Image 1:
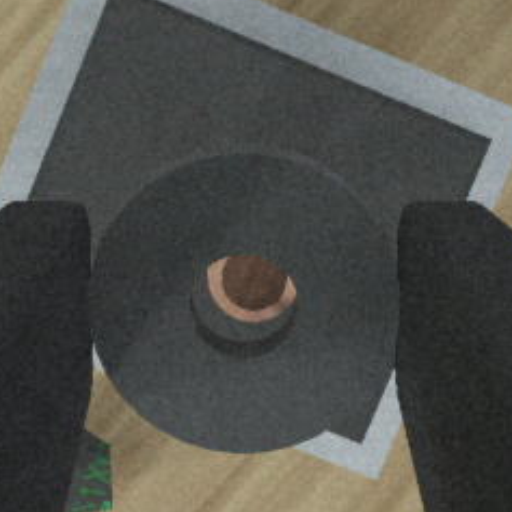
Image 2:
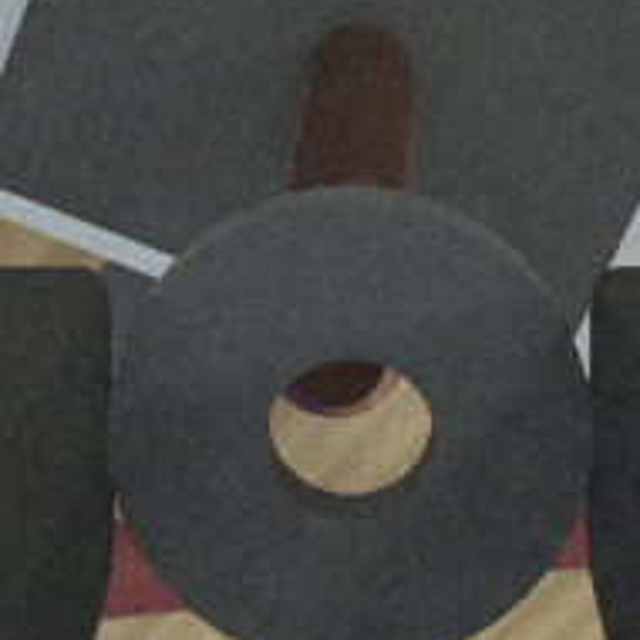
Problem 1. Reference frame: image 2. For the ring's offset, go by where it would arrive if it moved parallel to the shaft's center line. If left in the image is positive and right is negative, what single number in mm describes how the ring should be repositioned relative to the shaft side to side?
+1.0 mm
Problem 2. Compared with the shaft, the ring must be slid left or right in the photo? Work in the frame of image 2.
Left
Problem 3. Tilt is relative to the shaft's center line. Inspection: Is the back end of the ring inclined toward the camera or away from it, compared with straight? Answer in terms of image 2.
The back end is inclined 8° toward the camera.
